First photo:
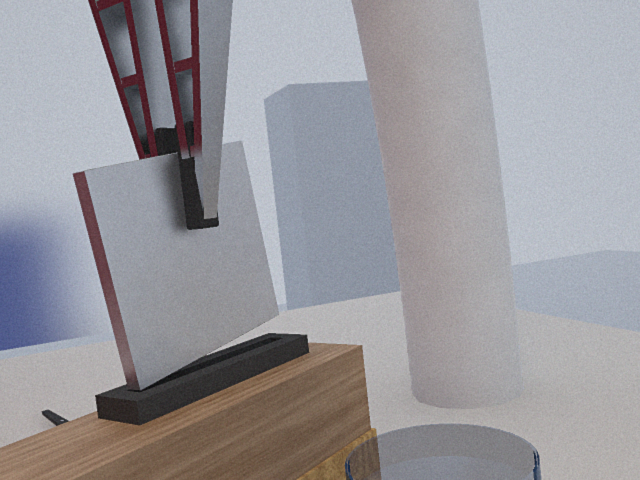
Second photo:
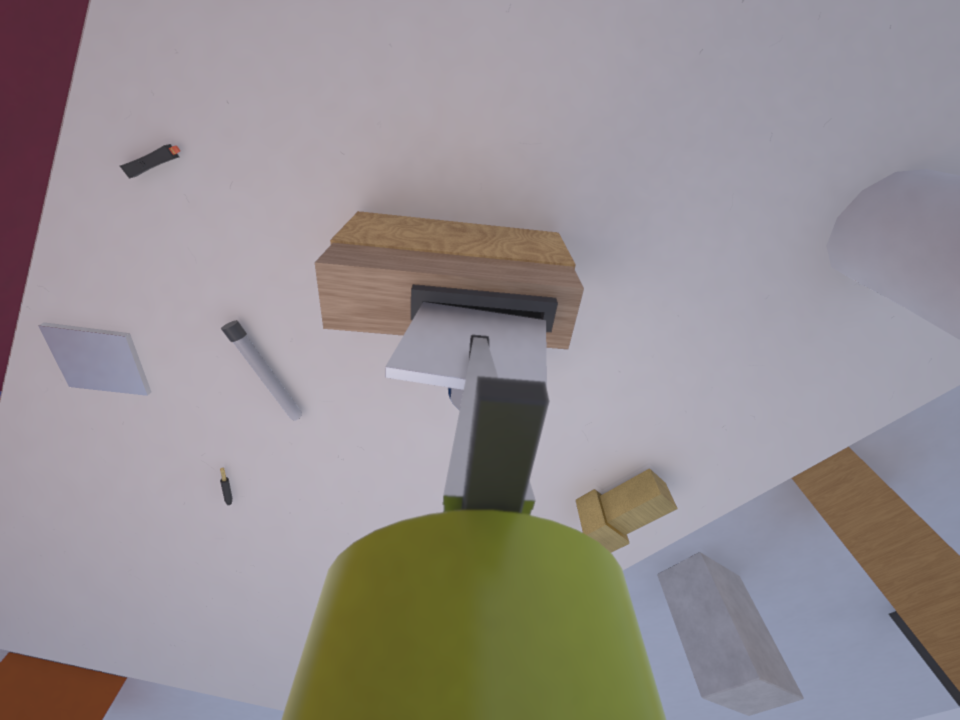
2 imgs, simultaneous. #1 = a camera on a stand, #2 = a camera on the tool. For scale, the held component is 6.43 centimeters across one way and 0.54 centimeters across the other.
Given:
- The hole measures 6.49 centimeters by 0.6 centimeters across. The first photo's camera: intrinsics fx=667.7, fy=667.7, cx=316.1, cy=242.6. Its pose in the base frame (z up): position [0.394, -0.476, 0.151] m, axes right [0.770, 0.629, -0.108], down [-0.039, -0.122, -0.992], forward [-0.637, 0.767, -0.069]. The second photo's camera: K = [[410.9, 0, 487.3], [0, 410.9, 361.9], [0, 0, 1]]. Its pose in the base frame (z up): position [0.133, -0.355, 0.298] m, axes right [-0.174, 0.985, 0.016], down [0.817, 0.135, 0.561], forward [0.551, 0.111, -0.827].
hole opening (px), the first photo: (213, 361)
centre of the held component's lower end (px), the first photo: (212, 348)
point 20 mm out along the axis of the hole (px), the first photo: (206, 299)
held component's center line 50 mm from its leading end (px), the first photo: (176, 194)
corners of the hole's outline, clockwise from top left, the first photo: (126, 390), (270, 337), (283, 337), (139, 392)
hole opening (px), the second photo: (483, 311)
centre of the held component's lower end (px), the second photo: (483, 315)
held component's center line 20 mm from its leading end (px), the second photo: (478, 333)
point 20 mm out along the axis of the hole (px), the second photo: (484, 330)
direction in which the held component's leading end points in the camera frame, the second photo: [0.11, -0.53, 0.84]
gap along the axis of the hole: 4 mm
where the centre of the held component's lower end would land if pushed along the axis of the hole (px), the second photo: (483, 311)
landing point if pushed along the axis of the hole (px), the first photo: (213, 361)
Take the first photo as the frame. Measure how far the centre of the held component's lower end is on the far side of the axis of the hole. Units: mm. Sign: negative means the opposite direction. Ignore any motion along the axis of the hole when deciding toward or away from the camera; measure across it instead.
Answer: 0
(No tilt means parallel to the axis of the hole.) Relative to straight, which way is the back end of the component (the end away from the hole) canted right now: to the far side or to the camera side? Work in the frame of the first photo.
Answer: Camera side
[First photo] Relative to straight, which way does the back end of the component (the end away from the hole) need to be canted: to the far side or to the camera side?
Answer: Far side
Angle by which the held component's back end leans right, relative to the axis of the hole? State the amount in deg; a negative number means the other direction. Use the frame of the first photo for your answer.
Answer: -6
